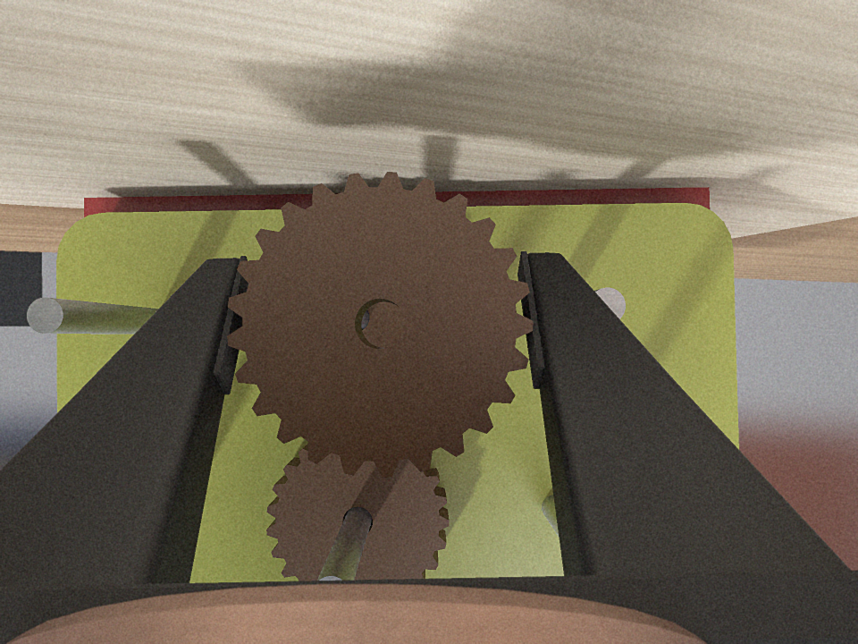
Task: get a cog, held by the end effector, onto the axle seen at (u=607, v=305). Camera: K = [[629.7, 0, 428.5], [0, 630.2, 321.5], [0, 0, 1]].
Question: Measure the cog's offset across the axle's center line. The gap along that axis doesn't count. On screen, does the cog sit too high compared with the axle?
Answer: No
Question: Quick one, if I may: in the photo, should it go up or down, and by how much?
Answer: Up, 3.2 mm
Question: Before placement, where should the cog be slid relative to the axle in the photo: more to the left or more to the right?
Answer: It should be slid more to the right.
